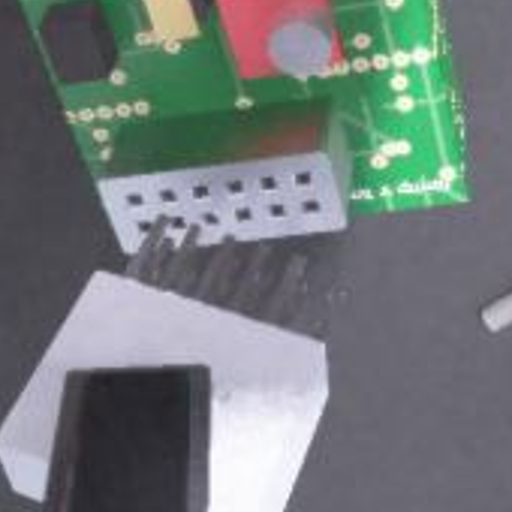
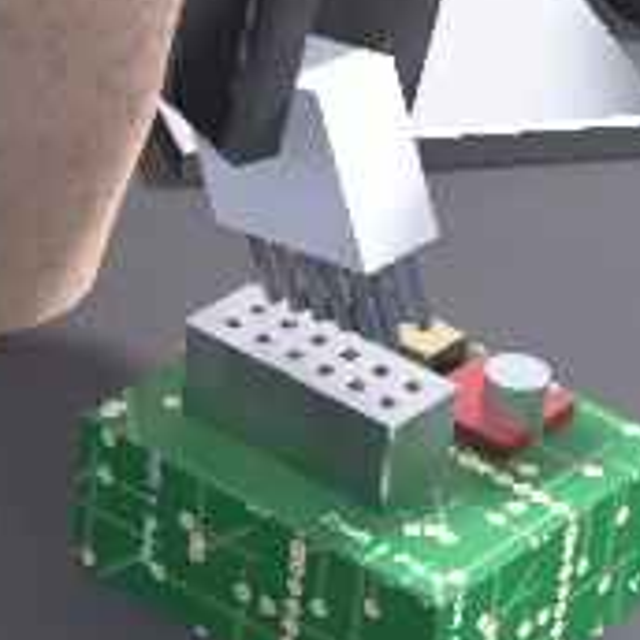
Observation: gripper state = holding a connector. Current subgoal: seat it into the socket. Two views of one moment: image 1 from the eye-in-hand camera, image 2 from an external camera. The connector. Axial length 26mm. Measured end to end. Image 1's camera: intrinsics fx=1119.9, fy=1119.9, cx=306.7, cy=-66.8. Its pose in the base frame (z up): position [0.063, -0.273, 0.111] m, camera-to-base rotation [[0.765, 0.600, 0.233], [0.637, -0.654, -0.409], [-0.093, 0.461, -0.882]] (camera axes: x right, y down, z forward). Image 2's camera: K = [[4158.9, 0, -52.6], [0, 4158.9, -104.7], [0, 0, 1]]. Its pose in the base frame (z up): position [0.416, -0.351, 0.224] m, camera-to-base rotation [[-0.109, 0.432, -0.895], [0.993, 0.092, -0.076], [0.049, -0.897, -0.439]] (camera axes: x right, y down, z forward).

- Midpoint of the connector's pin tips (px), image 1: [249, 253]
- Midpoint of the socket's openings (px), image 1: [221, 204]
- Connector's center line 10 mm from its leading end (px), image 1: [204, 344]
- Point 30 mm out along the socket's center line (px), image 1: [158, 470]
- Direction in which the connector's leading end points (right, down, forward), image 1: [0.36, -0.60, 0.72]
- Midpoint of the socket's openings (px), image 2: [321, 353]
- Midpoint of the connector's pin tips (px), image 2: [349, 315]
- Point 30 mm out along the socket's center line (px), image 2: [351, 56]
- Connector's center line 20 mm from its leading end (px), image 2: [293, 111]
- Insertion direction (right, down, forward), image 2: [-0.05, 0.90, 0.44]
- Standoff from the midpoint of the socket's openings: 6.1 mm
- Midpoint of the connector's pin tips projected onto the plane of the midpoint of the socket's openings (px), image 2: [342, 373]
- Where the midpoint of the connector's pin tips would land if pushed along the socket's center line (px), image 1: [258, 210]
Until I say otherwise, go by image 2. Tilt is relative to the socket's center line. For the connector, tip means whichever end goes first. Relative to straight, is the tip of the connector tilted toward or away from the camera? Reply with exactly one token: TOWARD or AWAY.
TOWARD
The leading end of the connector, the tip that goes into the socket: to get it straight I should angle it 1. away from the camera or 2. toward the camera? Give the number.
1
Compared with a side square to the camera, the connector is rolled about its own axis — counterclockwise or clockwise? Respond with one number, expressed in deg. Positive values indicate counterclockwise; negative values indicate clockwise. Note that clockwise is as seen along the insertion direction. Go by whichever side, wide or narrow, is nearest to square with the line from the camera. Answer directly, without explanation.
32
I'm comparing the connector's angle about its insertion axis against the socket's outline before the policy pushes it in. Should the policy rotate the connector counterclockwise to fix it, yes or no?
Yes.
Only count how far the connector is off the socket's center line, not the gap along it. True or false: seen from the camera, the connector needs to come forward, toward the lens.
False
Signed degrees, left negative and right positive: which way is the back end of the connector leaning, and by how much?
-19°
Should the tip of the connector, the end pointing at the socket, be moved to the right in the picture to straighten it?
No
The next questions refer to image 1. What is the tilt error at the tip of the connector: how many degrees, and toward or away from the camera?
15° toward the camera
